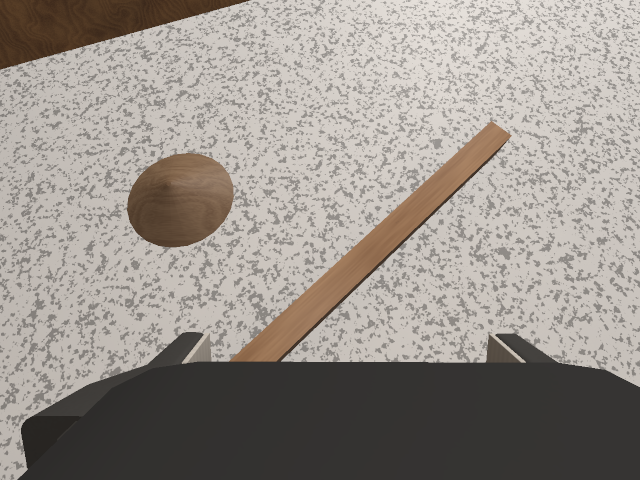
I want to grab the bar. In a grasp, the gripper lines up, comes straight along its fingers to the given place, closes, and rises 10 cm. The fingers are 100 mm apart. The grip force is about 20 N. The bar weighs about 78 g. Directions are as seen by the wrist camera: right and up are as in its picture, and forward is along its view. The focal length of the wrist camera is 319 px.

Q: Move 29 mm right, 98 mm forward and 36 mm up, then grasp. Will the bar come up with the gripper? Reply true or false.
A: false
